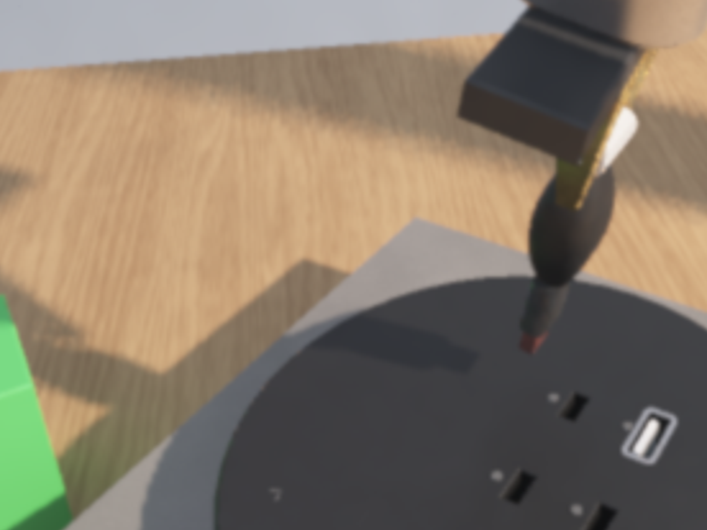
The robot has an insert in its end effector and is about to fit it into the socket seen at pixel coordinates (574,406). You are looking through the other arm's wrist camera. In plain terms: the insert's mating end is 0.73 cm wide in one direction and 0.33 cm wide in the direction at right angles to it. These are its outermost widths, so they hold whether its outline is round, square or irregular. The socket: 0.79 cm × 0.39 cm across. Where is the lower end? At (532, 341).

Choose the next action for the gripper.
Tilt the insert's back end 12° left and 8° away from the camera, pivoting on its lower end. Move the insert 9 mm right and 7 mm toward the camera. Then push it straight in.

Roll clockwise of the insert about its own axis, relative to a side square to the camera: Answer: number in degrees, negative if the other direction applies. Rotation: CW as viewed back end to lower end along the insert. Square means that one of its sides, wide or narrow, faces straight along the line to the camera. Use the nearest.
+15

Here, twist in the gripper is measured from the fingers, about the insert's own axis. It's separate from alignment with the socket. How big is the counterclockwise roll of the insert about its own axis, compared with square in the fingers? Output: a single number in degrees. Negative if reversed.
-7
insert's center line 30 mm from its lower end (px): (563, 241)
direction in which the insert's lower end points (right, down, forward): [-0.22, 0.78, 0.59]
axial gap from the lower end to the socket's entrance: 11 mm
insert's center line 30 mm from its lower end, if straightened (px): (534, 226)
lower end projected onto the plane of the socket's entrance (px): (532, 380)
